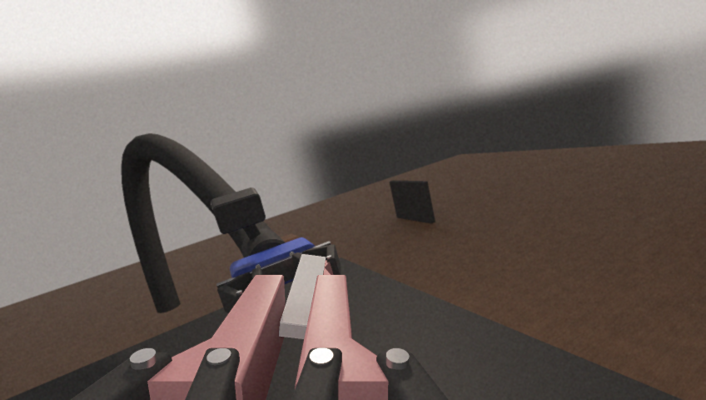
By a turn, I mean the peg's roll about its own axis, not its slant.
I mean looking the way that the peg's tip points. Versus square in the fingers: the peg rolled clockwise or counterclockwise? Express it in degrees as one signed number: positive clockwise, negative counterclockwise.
7.8
